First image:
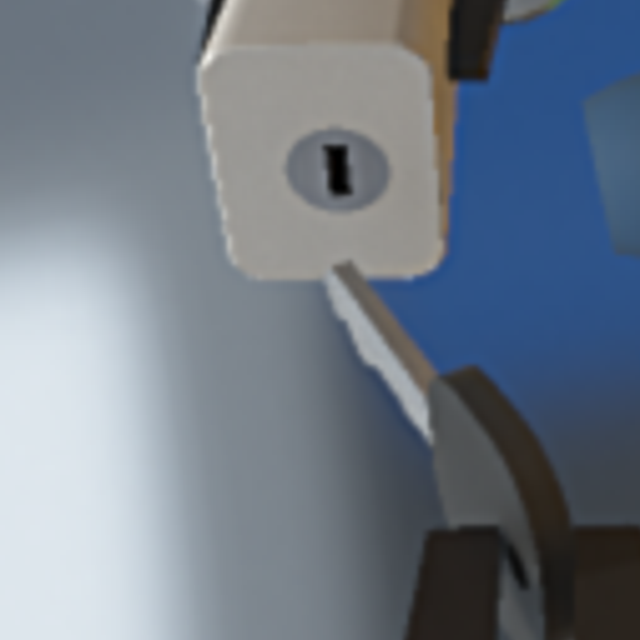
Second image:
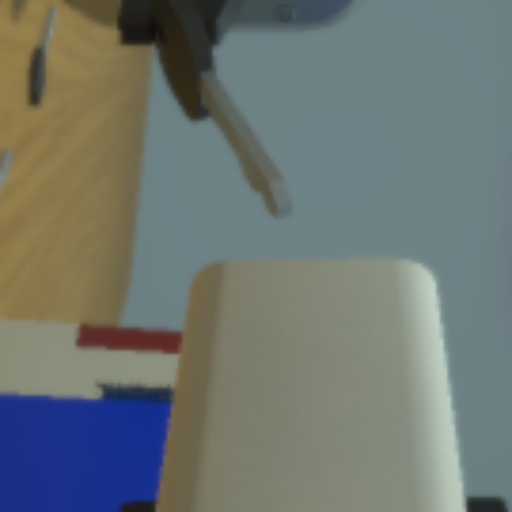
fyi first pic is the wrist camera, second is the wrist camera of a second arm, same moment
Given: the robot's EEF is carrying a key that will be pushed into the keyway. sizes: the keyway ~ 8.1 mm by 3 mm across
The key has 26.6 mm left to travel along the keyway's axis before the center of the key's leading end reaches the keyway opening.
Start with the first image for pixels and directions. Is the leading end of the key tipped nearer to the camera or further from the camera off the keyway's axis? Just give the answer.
Further
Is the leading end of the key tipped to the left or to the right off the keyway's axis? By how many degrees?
Left, 24°
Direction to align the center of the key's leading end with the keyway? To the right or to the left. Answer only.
Left
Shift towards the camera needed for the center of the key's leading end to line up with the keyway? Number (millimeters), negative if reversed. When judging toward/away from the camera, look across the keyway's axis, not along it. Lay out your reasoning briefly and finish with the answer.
The first image: leading end at (336, 280), keyway at (338, 171)
The second image: leading end at (284, 211), keyway at (304, 366)
Let g be the gap along the axis, d the offset away from the first image's camera, and s the offset to the right in the first image
s ≈ 2.2 mm
In the first image it looks 12.0 mm out along the axis: 0.59 g + 0.81 d - 0.01 s = 12.0
In the second image it looks 22.4 mm out along the axis: 0.75 g - 0.63 d - 0.18 s = 22.4
Solving: g = 26.6 mm, d = -4.5 mm
Answer: -4.5
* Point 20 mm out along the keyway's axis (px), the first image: (318, 269)
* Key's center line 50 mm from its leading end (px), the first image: (542, 567)
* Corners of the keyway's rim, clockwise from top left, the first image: (323, 145), (346, 145), (352, 195), (329, 196)
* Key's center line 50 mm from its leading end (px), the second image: (167, 28)
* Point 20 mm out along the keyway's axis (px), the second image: (306, 260)
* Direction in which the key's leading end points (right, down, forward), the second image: [0.45, 0.63, -0.63]
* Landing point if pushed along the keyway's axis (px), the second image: (278, 346)
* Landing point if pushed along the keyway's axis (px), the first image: (360, 146)
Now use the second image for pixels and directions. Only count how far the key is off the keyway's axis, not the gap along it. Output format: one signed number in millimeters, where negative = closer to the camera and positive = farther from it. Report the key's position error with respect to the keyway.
-3.6
